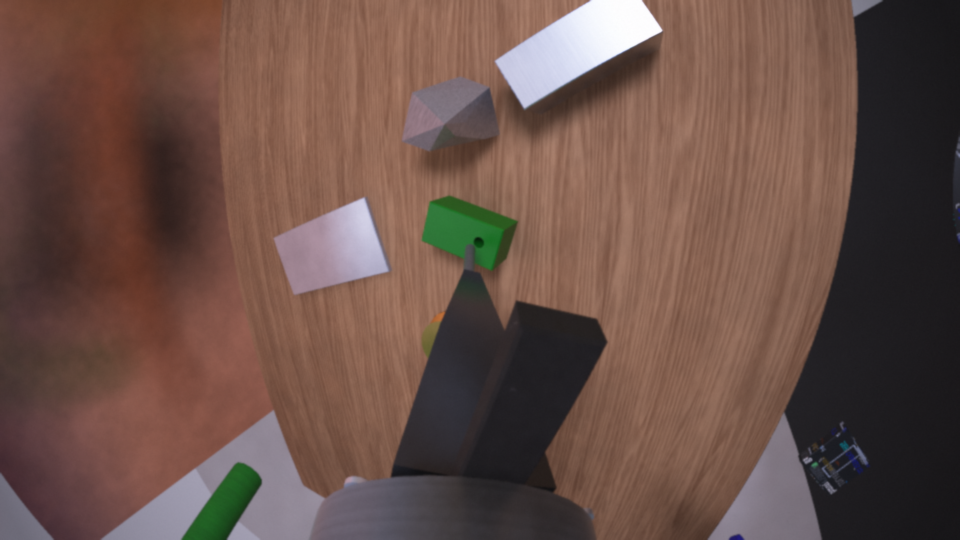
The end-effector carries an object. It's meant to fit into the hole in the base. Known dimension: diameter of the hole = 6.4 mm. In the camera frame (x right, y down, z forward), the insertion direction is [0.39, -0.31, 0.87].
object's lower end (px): [470, 248]
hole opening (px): [478, 242]
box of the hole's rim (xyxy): [473, 237, 484, 248]
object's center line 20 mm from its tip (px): [469, 264]
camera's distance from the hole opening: 21.5 cm
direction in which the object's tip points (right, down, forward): [0.00, -0.43, 0.90]
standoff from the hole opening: 11.1 mm
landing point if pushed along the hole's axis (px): [478, 243]

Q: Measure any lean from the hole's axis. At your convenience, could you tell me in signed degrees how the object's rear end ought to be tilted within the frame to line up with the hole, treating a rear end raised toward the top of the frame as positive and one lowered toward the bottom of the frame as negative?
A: +6°

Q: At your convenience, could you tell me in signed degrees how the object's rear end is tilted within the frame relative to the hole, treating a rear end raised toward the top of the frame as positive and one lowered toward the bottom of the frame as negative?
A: -6°

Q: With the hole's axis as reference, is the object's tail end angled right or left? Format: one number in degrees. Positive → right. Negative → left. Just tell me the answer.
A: +23

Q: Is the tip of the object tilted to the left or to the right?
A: The tip is tilted to the left.
